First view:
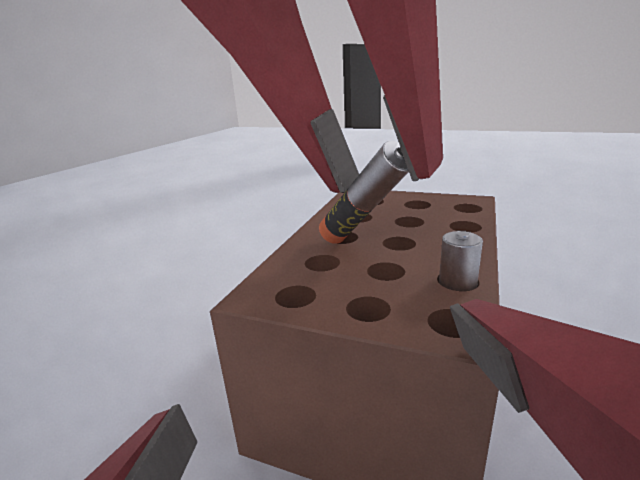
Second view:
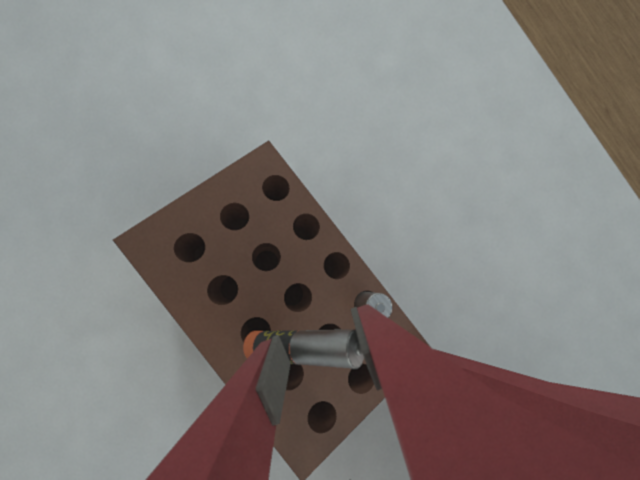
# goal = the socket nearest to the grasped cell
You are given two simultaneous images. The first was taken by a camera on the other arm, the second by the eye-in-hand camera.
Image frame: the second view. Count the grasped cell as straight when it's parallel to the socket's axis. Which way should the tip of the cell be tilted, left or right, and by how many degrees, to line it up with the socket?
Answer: Right, 43 degrees

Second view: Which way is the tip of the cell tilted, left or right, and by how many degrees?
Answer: Left, 43 degrees

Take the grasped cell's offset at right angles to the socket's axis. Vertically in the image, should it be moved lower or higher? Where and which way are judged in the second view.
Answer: Higher

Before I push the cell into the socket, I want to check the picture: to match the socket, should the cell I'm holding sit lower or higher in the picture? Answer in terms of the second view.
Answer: higher

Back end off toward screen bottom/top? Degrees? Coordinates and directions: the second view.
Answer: Toward screen top, 6°
